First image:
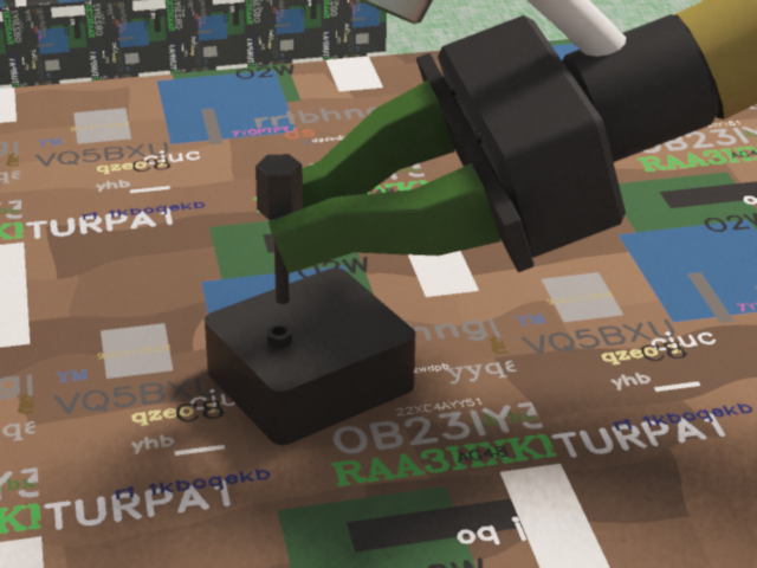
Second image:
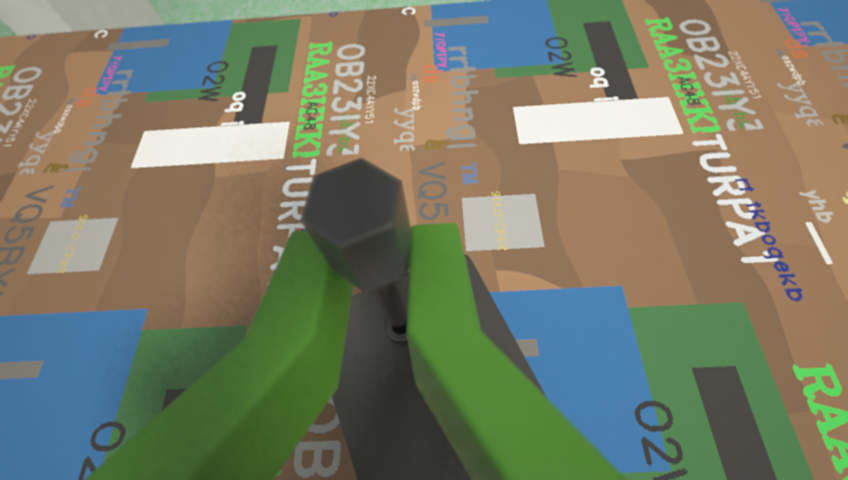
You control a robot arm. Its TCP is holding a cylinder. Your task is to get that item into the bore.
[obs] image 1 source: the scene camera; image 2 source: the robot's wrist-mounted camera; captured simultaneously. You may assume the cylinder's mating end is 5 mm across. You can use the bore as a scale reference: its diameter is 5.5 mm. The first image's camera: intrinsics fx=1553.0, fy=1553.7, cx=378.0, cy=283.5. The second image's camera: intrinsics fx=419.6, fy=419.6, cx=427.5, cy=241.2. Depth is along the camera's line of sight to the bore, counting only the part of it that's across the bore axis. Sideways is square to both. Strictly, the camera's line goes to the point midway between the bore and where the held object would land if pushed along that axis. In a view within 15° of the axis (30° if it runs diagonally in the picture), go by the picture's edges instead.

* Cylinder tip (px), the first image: (282, 300)
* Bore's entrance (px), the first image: (279, 331)
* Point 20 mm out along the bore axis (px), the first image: (278, 286)
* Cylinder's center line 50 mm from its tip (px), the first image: (279, 181)
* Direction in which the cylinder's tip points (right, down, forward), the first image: [-0.01, 0.82, 0.57]
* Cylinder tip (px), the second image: (398, 317)
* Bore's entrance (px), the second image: (400, 325)
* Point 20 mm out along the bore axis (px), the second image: (391, 302)
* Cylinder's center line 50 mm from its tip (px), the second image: (360, 222)
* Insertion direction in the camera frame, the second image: [0.06, 0.47, 0.88]
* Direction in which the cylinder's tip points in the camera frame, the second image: [0.06, 0.47, 0.88]
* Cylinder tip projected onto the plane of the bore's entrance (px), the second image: (403, 330)
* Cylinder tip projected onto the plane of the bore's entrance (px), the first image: (283, 329)
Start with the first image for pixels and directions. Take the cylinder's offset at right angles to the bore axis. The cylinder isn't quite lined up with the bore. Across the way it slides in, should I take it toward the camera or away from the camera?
toward
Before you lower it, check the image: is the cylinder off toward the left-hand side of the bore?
No
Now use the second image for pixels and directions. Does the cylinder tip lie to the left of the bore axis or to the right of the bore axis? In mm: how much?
Right, 0.2 mm
